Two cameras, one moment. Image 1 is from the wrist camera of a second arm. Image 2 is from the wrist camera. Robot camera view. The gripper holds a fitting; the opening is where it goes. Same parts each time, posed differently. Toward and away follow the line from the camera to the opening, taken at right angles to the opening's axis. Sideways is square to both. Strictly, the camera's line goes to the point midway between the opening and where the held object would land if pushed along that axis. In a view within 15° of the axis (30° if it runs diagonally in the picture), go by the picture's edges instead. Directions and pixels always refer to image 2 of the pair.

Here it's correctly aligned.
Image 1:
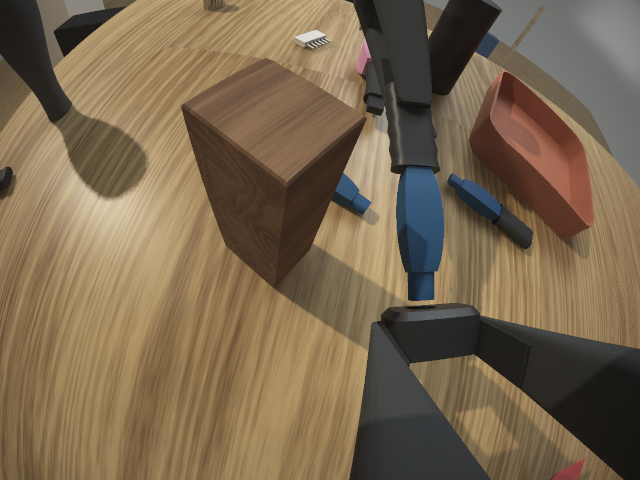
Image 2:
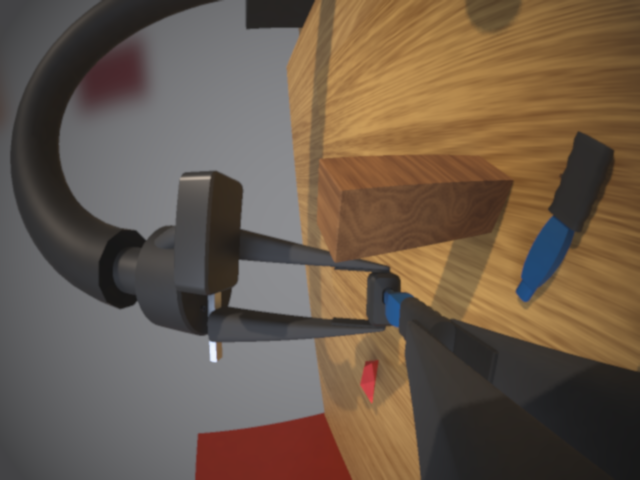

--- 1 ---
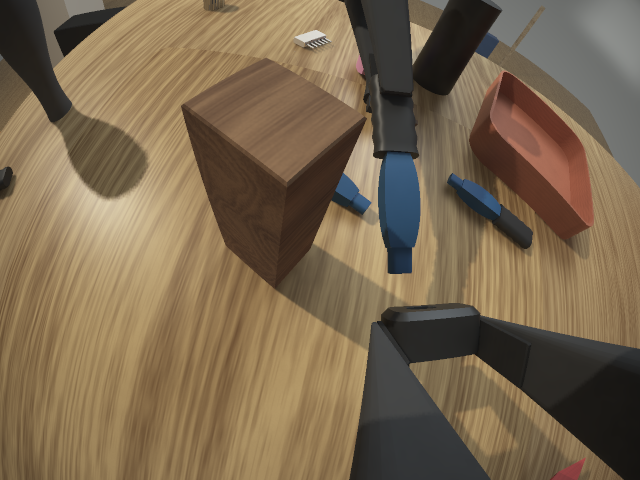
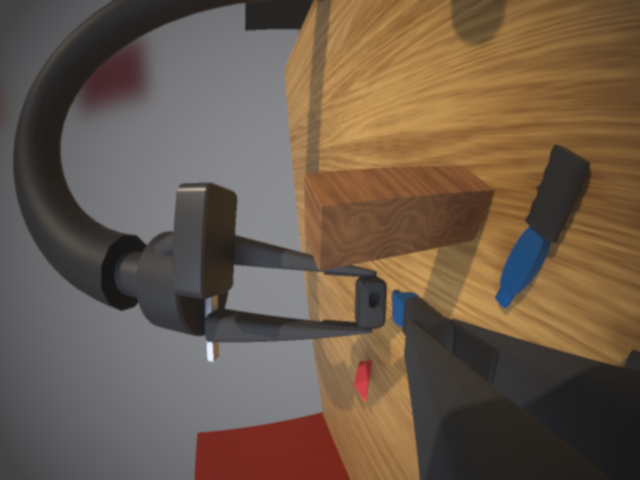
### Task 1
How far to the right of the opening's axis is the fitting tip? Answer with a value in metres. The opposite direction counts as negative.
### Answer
0.011
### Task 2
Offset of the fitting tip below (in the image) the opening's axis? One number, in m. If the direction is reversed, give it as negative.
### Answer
-0.004
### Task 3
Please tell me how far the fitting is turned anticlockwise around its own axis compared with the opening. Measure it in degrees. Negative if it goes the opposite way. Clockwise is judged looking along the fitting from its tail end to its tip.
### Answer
0
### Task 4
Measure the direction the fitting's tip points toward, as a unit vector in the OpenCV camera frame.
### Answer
[0.07, 0.00, 1.00]

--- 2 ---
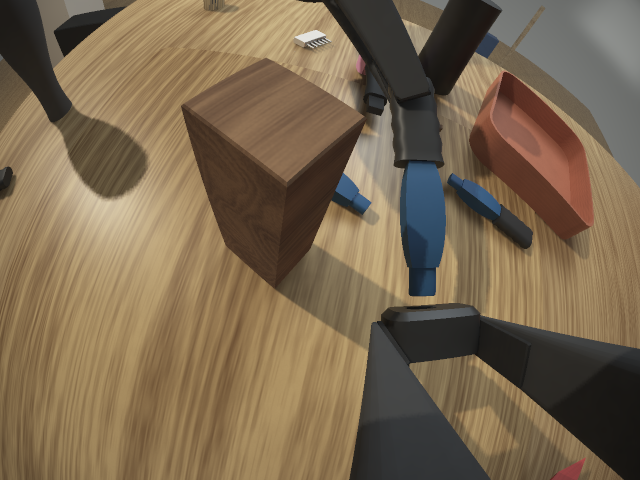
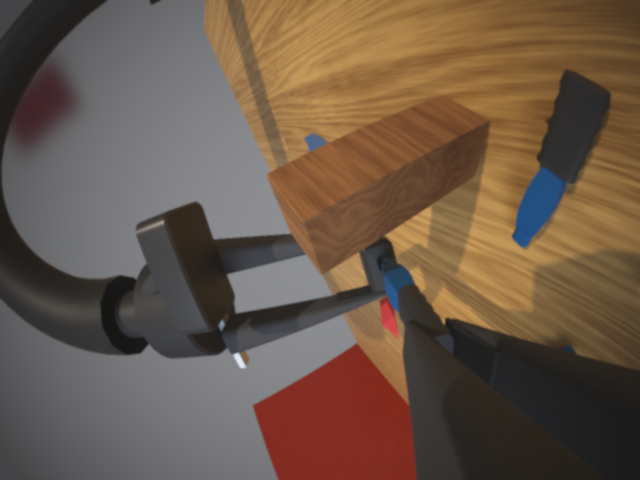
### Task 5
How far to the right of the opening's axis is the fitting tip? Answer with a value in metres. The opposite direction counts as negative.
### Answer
0.000
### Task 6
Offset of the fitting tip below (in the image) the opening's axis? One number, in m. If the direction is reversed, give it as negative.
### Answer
0.000
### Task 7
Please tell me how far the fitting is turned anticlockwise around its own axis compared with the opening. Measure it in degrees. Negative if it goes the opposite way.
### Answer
-6
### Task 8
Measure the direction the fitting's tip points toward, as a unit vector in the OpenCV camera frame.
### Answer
[-0.02, -0.27, 0.96]

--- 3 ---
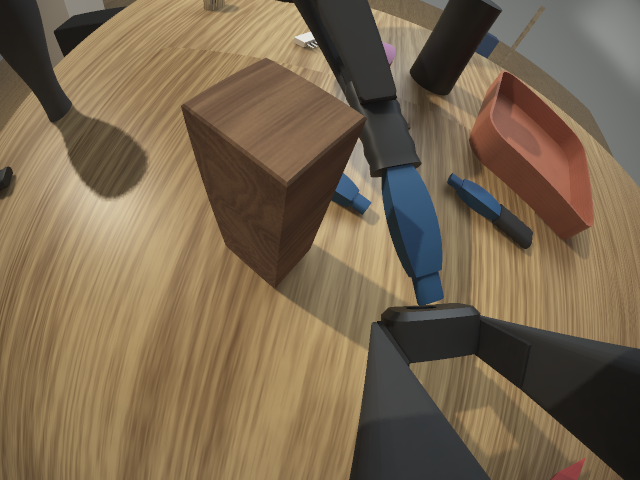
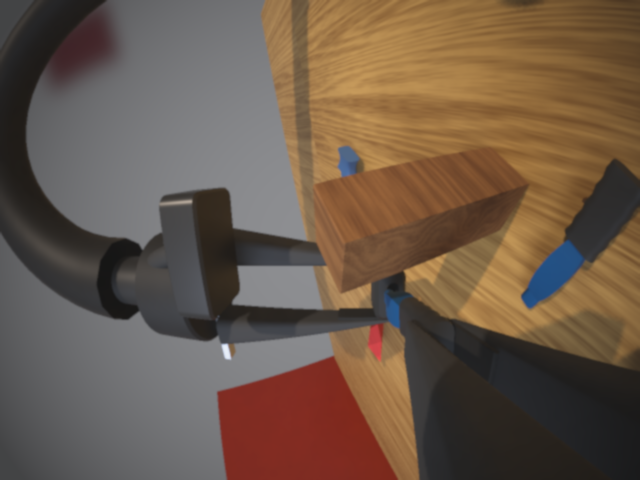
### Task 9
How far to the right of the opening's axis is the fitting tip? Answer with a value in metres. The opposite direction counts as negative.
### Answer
-0.004
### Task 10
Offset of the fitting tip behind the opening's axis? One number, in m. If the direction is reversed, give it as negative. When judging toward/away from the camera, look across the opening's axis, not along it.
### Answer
0.001
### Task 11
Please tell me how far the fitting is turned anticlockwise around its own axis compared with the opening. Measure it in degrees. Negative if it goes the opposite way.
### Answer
0
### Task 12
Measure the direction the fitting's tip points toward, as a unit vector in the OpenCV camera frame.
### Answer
[0.01, 0.00, 1.00]

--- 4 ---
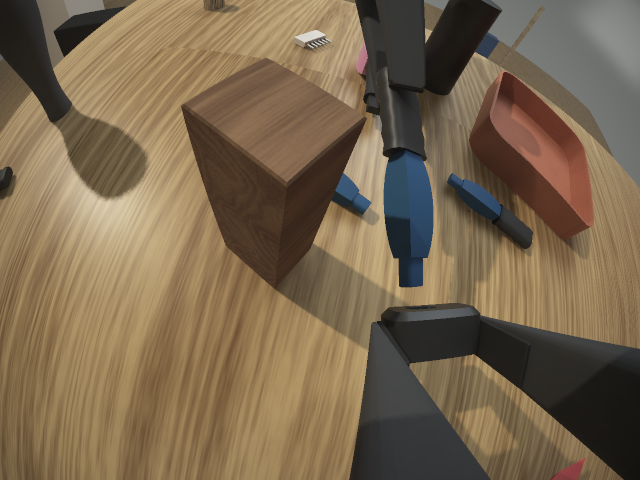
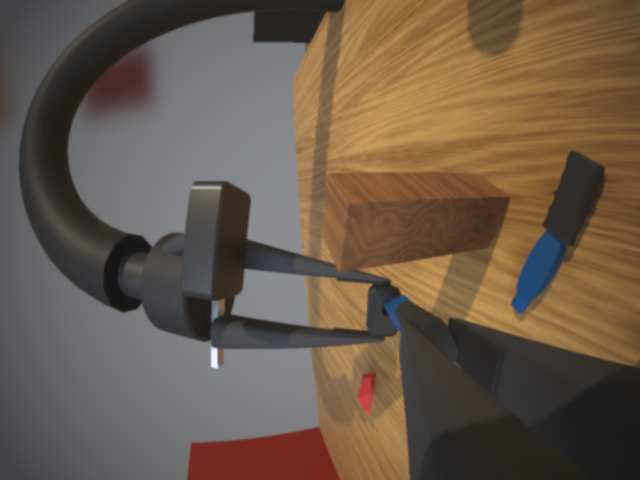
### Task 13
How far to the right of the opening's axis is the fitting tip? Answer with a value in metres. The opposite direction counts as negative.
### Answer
0.000
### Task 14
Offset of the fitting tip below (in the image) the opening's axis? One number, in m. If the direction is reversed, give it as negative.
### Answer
-0.004
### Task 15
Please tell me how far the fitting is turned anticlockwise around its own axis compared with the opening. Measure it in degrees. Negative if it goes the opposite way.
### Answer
31
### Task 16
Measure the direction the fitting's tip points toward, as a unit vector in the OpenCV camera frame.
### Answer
[0.02, 0.05, 1.00]

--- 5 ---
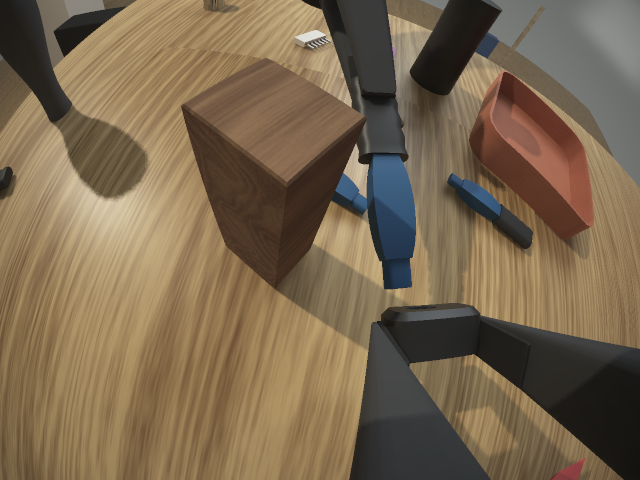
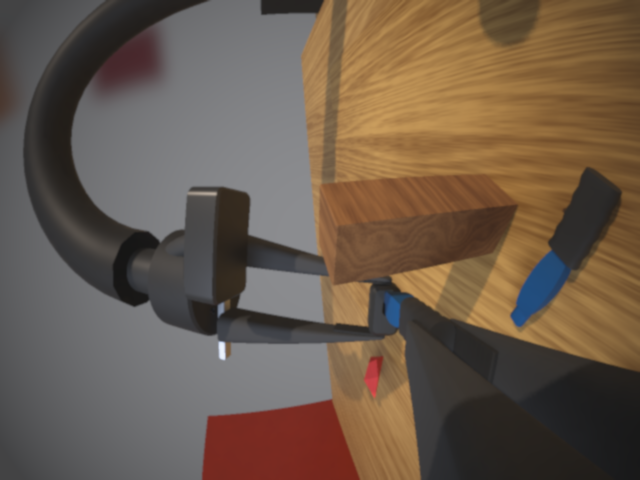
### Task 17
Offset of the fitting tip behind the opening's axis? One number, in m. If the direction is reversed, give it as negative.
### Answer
-0.008
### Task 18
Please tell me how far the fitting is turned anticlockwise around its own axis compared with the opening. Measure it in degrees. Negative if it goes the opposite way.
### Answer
1
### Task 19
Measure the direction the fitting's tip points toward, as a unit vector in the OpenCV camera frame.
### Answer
[0.01, 0.00, 1.00]
